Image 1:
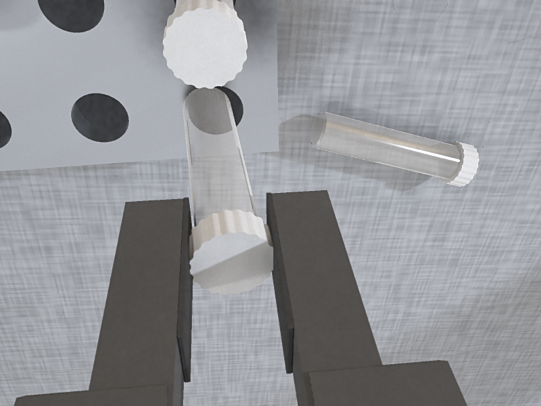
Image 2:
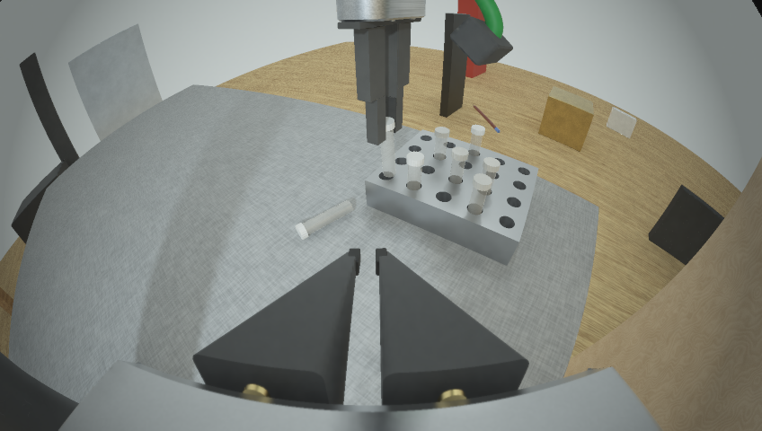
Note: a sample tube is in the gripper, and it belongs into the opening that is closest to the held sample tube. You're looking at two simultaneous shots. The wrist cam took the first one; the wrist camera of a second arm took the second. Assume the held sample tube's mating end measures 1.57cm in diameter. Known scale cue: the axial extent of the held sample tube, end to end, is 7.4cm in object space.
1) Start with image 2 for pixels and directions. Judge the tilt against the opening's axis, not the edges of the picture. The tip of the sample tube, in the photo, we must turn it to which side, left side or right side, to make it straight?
left
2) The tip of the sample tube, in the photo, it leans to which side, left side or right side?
right
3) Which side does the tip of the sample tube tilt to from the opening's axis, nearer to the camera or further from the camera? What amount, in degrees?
3° further
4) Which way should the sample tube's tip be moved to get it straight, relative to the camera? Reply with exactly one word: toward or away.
toward
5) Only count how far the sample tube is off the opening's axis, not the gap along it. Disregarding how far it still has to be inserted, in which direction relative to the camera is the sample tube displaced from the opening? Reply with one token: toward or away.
away
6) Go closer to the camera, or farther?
Closer.
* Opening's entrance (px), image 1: [215, 110]
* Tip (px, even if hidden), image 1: [206, 107]
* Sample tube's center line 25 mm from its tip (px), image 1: [213, 147]
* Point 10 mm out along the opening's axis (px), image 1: [216, 125]
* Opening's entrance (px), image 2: [386, 175]
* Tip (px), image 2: [389, 173]
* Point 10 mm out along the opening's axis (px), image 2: [386, 169]
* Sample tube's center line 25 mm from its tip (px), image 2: [388, 157]
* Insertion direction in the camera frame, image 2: [0.04, 0.68, 0.73]
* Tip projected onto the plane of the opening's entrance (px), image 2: [389, 175]
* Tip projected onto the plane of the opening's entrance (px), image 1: [206, 103]
